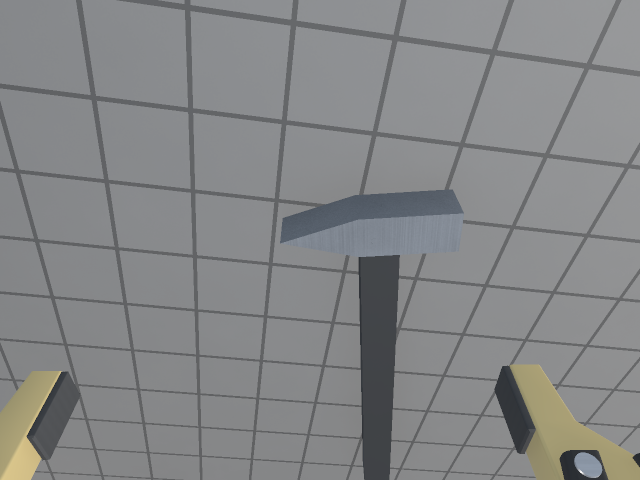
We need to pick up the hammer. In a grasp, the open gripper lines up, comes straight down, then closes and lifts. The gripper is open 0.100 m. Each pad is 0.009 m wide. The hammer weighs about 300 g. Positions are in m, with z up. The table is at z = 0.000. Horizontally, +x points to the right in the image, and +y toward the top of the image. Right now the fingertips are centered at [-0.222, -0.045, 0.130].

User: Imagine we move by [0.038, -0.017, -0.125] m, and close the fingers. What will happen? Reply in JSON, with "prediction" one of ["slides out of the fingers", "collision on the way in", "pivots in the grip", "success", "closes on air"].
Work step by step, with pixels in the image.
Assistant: Open fingertips: [277, 183] and [486, 181]
Their height above the table: 0.004 m
Way in: clear.
Between the pads: nothing. They close 0.002 m to the side of it.
Answer: {"prediction": "closes on air"}
